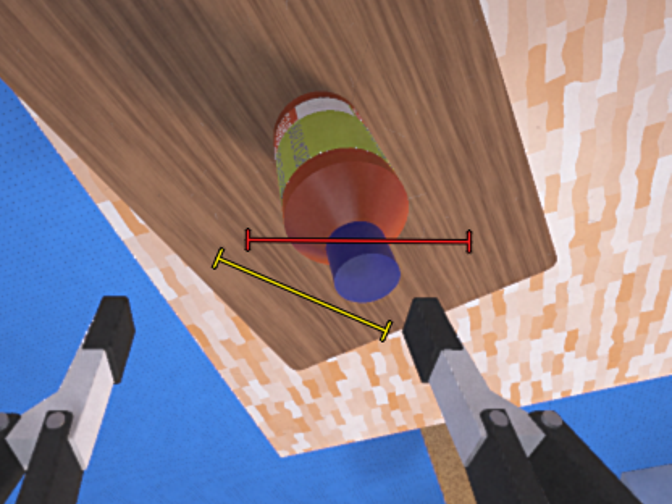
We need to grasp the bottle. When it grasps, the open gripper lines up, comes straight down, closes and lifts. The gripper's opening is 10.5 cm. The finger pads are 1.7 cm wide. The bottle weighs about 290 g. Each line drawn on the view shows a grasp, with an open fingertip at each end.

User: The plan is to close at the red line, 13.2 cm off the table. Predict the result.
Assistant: It's held firmly, and lifts cleanly.
